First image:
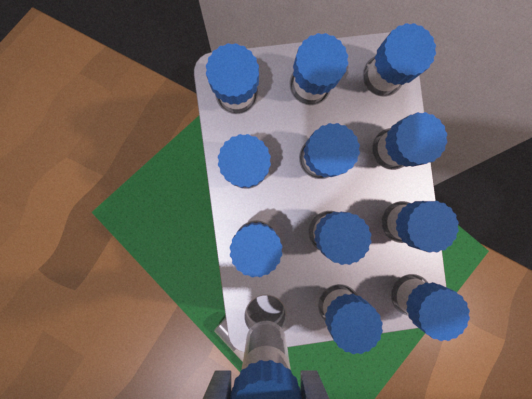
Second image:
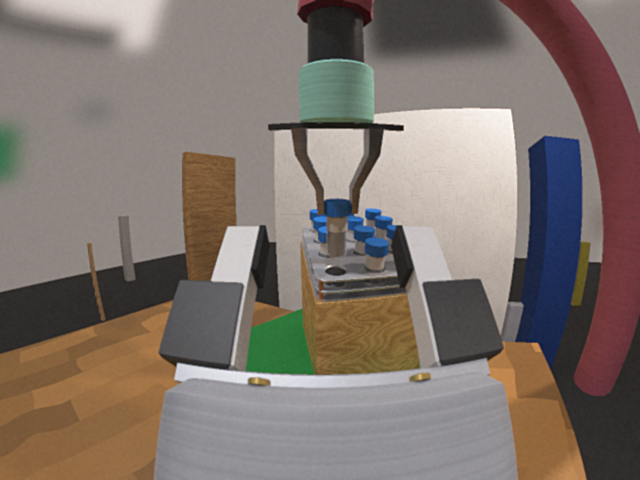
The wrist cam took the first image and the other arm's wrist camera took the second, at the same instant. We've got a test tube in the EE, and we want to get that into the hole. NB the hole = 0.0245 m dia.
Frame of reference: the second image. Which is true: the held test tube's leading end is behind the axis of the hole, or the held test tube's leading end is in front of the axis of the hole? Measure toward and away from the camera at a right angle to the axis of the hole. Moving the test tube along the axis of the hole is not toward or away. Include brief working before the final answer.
The second image: tip at [336, 254], hole at [335, 270]
The first image: tip at [266, 339], hole at [265, 315]
Let g be the gap along the axis, d the offset away from the second image's camera, and s the offset to the right in the second image
s ≈ 0.0 mm
In the second image it looks 17.2 mm out along the axis: 0.89 g + 0.46 d = 17.2
In the first image it looks 12.0 mm out along the axis: 0.37 g - 0.91 d + 0.17 s = 12.0
Solving: g = 21.6 mm, d = -4.4 mm
Answer: In front
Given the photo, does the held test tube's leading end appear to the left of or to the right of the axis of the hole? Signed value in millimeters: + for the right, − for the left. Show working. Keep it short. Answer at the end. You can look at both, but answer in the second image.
Tip at [336, 254], hole at [335, 270]
Gap along the axis ≈ 21.7 mm
Pushed straight in, it lands at [335, 272]
Its miss has a component of 0.0 px to the left
Scale that way ≈ 0.9 px/mm
Offset = 0.0 / 0.9 = 0.0 mm
Answer: 0.0
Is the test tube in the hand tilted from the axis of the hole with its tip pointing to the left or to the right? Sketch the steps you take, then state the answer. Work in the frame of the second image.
Tip at [336, 254]
50 mm back along its center line: [336, 208]
If it were straight, that would be at [338, 208]
The difference has a component of 1.6 px to the left
At about 1.0 px/mm, that's 1.6 / 1.0 = 1.6 mm
Its back end leans asin(1.6 / 50) = 2° that way, so its tip points to the right
Answer: Right
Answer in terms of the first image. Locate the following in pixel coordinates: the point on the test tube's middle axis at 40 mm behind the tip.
[266, 386]
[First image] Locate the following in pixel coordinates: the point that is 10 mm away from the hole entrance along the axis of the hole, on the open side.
[266, 322]
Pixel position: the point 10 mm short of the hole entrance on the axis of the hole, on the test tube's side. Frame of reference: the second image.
[336, 262]
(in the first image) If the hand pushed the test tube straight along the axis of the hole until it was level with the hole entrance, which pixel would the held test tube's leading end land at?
[264, 323]
